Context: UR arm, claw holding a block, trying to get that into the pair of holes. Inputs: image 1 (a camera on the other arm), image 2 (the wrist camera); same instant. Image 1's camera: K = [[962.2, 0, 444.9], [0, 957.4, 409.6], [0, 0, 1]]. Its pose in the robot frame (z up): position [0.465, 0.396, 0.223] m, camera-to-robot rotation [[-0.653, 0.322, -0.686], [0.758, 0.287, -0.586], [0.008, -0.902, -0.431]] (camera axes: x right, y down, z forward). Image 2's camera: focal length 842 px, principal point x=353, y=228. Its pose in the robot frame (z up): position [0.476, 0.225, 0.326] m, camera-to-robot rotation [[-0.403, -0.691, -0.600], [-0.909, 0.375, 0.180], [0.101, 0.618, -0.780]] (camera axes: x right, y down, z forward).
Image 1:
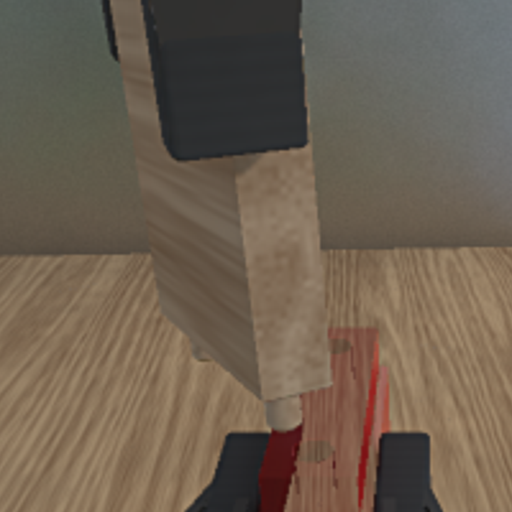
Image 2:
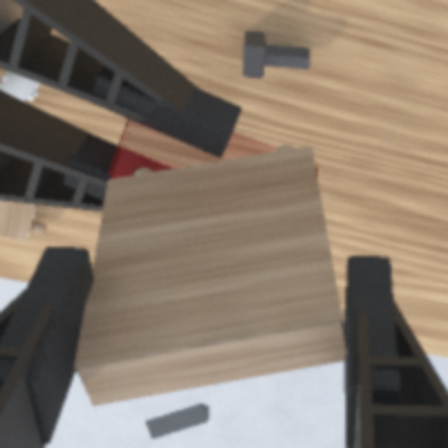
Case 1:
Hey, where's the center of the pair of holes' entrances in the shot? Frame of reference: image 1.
x=325, y=393
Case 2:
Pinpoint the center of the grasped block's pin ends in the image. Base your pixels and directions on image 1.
x=243, y=388
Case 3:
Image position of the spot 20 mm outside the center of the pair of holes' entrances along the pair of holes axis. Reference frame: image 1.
x=316, y=277
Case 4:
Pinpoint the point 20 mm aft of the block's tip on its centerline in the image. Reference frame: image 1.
x=227, y=264
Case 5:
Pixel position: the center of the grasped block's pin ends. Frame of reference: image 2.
x=215, y=164
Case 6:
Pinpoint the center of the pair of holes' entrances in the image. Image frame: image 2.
x=209, y=203
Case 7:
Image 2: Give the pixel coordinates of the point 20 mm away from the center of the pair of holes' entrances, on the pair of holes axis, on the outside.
x=197, y=252
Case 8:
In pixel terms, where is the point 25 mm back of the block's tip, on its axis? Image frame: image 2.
x=215, y=228
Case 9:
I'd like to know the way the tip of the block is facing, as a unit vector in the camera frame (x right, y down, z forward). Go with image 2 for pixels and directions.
[-0.13, -0.59, 0.79]
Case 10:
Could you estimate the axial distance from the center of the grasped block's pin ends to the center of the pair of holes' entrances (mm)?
2.3
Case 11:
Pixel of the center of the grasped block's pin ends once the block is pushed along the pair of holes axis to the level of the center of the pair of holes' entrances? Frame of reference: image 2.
x=216, y=159
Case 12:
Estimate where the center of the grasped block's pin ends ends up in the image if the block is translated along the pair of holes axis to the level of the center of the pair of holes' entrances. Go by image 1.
x=244, y=401
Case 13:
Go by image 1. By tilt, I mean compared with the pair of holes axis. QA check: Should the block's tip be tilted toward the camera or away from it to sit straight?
The tip should be tilted 7.0° away from the camera.
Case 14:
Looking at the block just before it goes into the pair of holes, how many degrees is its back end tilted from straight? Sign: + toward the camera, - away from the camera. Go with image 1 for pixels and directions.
-7.0°
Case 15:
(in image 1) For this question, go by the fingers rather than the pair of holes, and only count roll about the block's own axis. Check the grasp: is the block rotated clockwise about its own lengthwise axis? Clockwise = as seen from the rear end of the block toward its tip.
No
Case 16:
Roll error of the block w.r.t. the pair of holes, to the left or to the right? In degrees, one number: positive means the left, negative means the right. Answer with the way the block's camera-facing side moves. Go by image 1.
-31.9
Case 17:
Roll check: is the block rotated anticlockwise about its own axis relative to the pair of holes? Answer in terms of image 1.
Yes
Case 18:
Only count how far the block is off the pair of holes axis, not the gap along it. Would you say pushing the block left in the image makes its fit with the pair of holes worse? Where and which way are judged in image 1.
Yes
